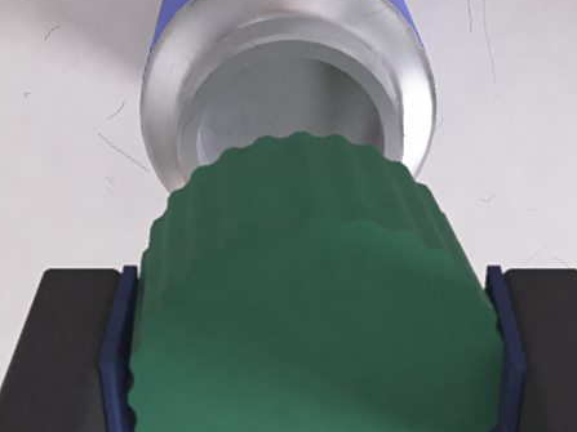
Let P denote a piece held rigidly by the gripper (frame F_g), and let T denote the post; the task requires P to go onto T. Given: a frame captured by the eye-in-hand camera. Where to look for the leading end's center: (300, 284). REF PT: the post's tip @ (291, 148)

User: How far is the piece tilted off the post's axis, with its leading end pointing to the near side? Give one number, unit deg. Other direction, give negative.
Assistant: -3
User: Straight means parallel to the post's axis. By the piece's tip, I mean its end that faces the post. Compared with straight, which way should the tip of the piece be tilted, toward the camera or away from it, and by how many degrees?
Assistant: Toward the camera, 3°
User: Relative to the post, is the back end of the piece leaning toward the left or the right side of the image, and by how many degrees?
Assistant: Toward the right side, 3 degrees
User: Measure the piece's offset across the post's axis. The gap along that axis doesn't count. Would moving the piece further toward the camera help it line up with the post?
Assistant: Yes
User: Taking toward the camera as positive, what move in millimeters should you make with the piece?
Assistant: 4.8 mm
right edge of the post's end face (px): (400, 140)
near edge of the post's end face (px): (283, 40)
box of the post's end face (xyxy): [180, 40, 400, 245]
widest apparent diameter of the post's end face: 220 px
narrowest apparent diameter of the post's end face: 204 px
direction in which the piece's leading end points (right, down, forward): [-0.08, -0.46, 0.88]
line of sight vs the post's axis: 22°
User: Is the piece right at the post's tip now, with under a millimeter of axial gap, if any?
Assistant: no
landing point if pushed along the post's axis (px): (292, 173)
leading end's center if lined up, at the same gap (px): (299, 255)
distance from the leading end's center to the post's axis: 4.8 mm
